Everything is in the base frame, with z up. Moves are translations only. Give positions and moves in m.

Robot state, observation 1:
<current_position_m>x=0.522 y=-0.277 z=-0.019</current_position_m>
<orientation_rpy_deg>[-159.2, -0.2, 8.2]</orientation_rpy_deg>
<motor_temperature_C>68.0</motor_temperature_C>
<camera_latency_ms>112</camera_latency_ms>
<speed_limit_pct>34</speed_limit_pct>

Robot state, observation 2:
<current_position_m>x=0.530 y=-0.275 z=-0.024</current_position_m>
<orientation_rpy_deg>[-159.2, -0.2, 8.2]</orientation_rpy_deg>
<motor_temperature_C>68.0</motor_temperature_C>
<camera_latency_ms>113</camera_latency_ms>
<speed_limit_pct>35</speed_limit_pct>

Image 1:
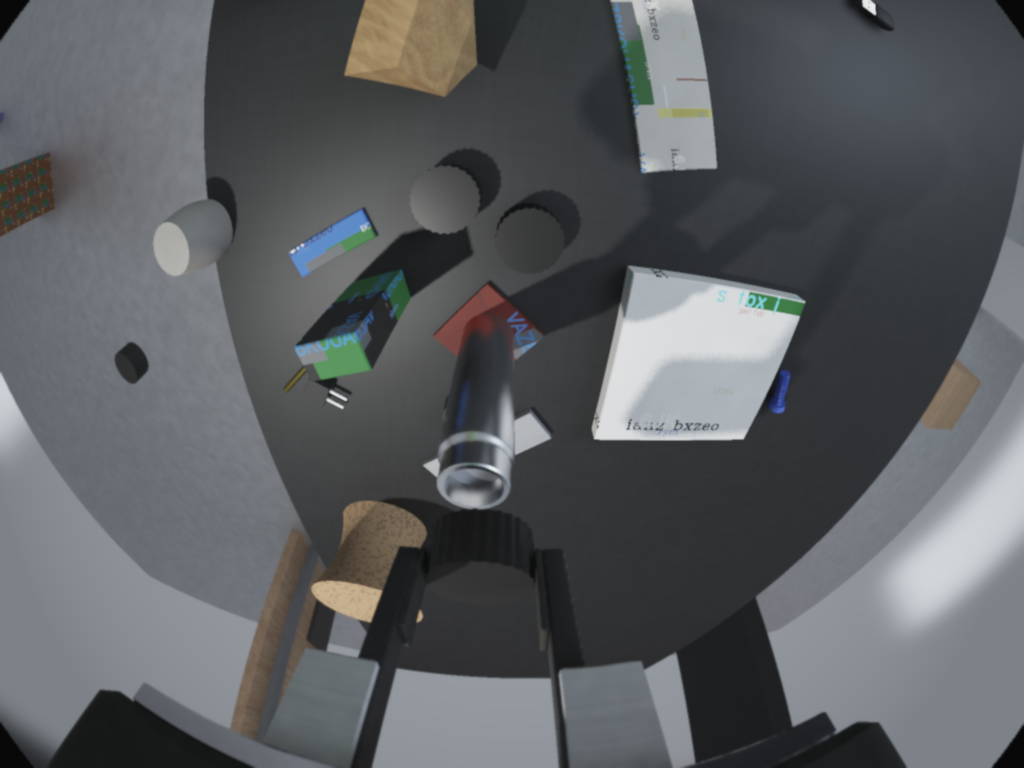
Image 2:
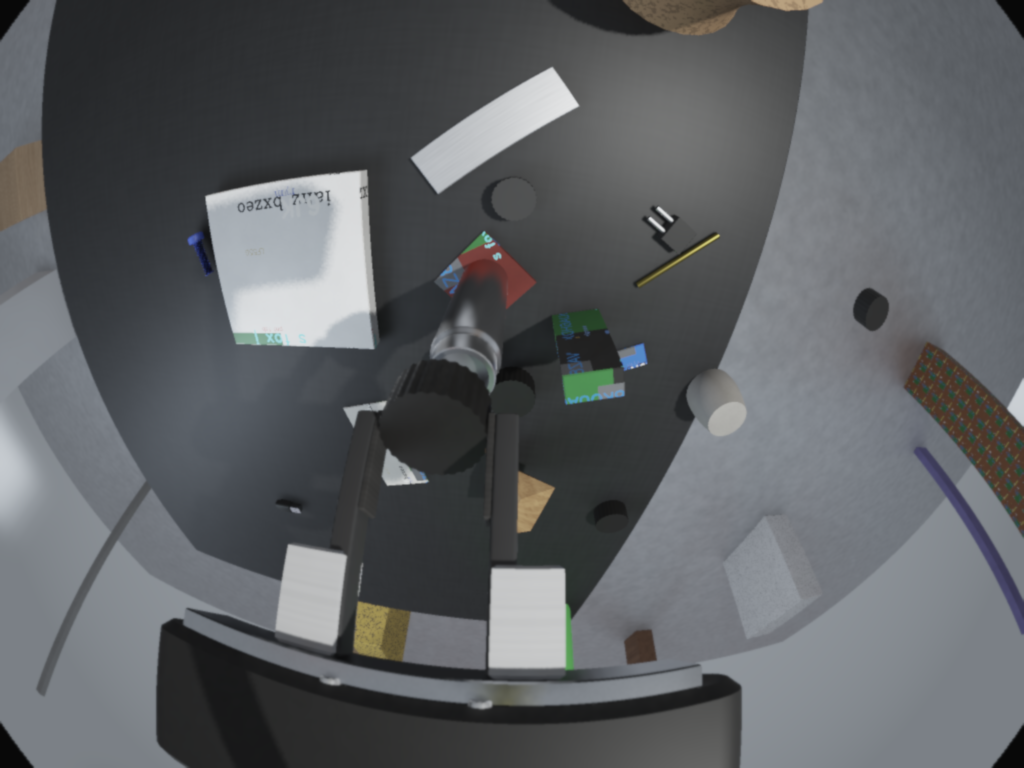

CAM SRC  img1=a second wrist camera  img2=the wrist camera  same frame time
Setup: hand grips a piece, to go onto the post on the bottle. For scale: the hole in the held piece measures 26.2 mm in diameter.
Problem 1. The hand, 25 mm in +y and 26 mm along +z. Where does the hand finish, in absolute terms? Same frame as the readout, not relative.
x=0.530 y=-0.250 z=0.002
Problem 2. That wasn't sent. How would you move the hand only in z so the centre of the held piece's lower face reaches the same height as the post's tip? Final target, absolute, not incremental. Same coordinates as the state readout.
x=0.530 y=-0.275 z=-0.041
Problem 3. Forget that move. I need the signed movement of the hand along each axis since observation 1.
x=0.008 y=0.002 z=-0.005
